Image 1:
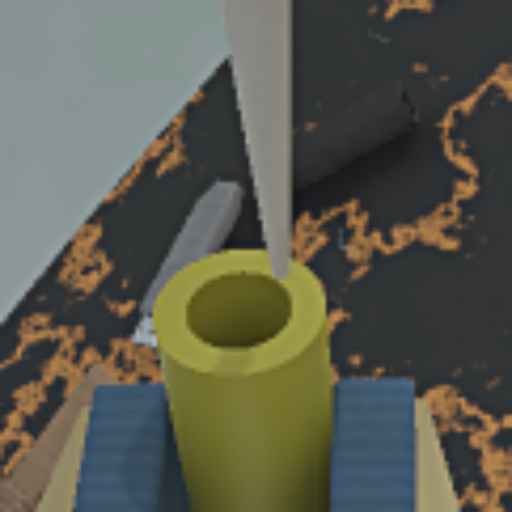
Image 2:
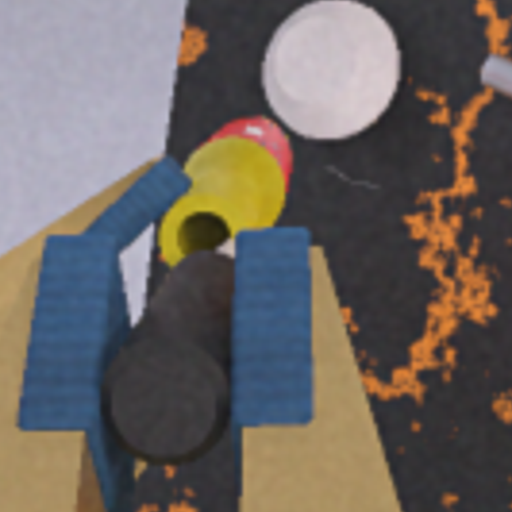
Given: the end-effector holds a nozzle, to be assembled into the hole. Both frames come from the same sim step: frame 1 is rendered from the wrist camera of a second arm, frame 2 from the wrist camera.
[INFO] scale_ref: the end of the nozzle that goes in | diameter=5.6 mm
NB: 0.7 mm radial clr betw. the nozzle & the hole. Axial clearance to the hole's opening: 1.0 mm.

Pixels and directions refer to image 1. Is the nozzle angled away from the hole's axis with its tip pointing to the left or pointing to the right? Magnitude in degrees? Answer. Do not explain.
0 degrees
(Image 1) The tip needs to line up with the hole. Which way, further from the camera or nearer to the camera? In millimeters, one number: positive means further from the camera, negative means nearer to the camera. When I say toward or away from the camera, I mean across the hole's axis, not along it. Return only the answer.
-1.8
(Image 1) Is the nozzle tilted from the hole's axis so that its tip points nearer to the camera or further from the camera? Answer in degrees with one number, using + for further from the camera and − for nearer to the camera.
0
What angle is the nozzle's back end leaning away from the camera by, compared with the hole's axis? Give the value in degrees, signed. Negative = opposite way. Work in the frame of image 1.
0
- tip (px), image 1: [280, 273]
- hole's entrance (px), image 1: [238, 309]
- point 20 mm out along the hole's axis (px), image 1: [206, 59]
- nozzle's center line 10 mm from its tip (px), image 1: [269, 155]
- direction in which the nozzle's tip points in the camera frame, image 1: [-0.01, 0.60, 0.80]
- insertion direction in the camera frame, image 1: [-0.01, 0.60, 0.80]
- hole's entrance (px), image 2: [204, 238]
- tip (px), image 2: [231, 243]
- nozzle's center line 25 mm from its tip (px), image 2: [217, 276]
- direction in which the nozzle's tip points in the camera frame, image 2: [-0.04, -0.19, 0.98]
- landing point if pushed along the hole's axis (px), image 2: [231, 242]
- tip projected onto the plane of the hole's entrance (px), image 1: [282, 284]
